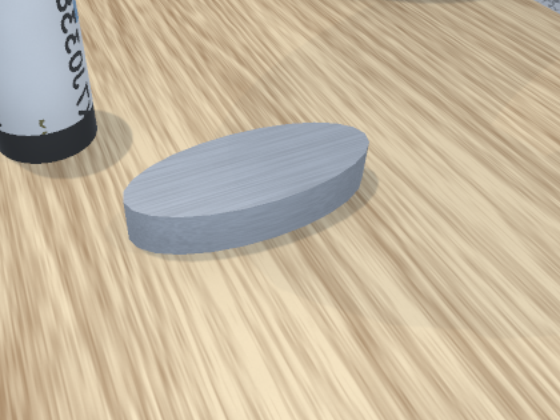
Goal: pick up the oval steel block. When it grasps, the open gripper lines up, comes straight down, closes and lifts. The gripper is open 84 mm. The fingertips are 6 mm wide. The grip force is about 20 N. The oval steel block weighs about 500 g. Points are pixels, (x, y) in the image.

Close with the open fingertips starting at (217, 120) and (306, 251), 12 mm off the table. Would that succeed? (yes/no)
yes
